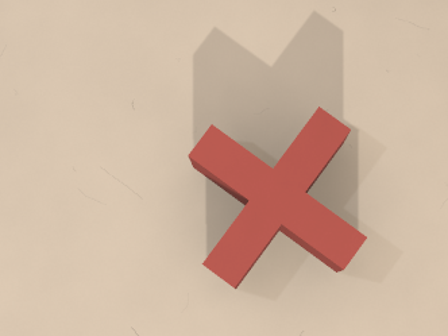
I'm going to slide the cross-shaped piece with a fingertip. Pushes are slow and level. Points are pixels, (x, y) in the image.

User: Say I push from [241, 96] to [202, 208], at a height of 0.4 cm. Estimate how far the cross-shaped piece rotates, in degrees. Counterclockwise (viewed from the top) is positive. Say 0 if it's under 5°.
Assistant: 47
